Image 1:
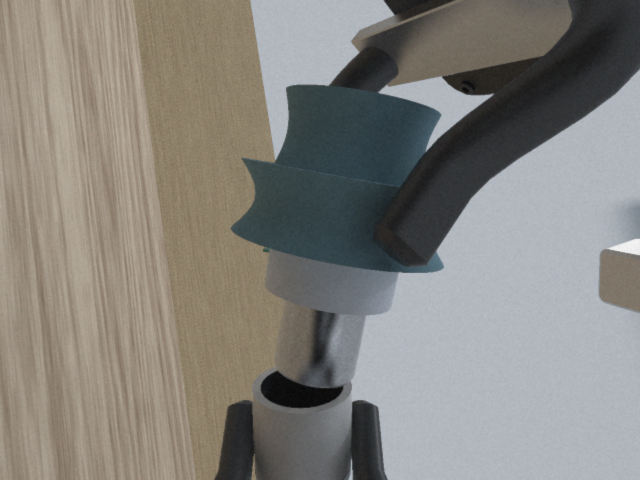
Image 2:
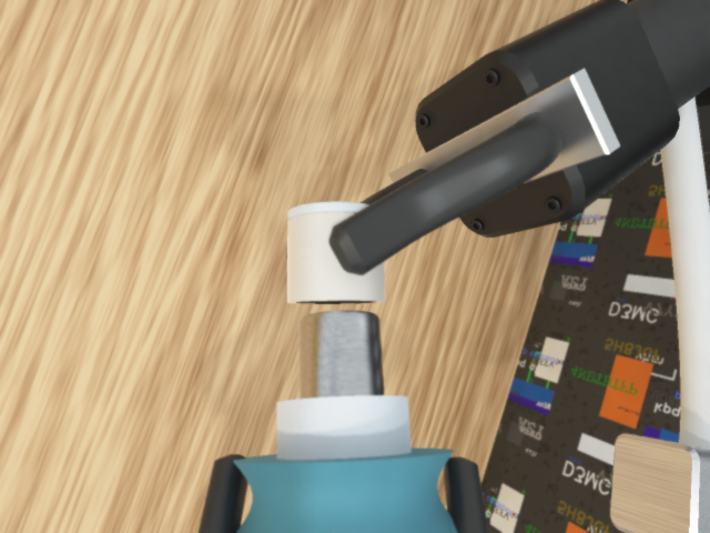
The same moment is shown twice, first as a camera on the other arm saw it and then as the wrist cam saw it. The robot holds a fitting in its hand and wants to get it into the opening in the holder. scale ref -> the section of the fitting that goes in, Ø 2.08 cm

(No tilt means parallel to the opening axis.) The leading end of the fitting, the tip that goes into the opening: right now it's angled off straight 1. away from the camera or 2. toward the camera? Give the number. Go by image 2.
1
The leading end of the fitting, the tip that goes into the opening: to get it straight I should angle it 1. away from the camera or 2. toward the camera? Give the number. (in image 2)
2
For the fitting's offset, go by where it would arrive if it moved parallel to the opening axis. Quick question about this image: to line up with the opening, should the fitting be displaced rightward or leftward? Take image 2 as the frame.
It should be displaced leftward.
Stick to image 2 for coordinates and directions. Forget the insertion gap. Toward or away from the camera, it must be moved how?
Away from the camera
